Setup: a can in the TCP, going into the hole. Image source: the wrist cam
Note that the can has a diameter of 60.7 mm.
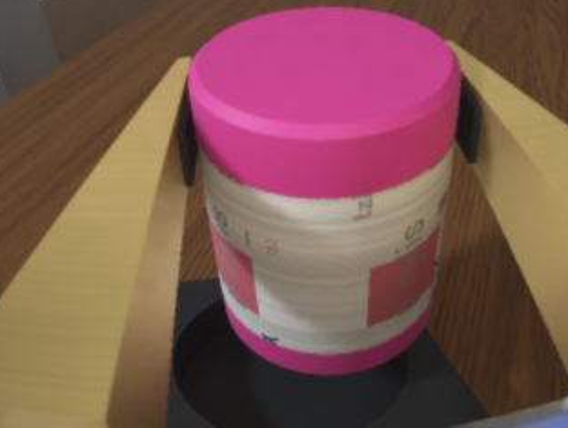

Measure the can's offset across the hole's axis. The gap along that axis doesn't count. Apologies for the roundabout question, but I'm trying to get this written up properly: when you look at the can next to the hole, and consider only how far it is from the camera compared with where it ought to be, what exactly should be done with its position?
Move it closer to the camera
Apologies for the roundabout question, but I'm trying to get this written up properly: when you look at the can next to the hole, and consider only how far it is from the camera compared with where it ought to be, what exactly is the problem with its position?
It's too far from the camera
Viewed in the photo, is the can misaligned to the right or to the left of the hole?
Right
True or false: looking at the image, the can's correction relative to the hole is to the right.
False
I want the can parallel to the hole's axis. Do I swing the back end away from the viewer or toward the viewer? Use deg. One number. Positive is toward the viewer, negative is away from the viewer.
-10
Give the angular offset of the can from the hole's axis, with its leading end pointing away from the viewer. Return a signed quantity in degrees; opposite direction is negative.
10
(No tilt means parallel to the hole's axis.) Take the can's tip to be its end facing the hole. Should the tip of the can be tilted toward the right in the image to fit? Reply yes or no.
no
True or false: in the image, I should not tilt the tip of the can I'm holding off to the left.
False
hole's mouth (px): [290, 355]
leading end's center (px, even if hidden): [329, 294]
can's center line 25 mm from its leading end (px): [328, 236]
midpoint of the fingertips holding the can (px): [317, 72]
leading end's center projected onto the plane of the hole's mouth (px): [328, 331]
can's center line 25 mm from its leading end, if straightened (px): [331, 226]
